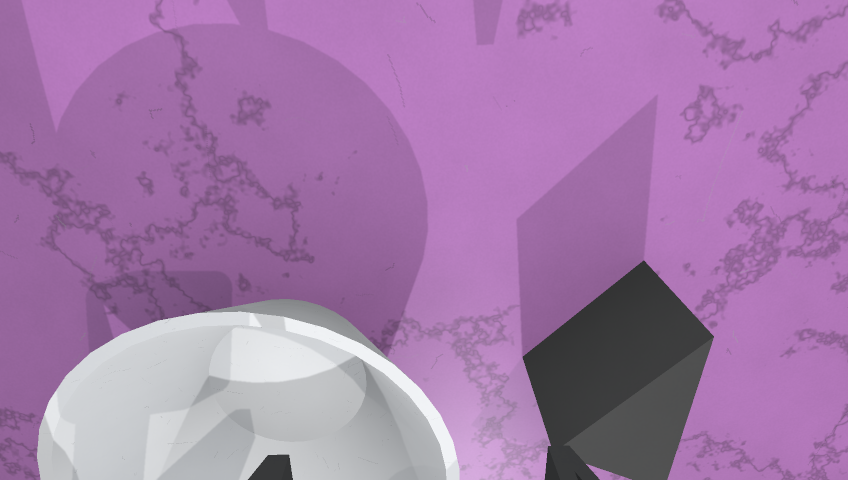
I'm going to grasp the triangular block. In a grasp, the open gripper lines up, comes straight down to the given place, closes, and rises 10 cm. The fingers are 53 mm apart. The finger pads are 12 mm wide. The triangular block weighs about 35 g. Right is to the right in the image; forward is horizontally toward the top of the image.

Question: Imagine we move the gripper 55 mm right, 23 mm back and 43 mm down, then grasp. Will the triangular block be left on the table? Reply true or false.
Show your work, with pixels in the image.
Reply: Open fingertips: (512, 415) and (686, 409)
Their height above the table: 27 mm
Way in: clear.
The fingers overlap it by 16 mm from their tips.
Width at the pads: 34 mm
Once gripped, the pads press on it head-on.
Weight: about 35 g
Center of mass: (613, 378), 11 mm horizontally from the middle of where it's gripped
The pads can hold that.
Answer: false

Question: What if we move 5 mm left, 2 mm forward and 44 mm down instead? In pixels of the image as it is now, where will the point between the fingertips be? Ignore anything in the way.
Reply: (397, 344)

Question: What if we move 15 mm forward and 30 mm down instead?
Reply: (417, 329)

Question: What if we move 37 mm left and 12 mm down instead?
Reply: (253, 435)
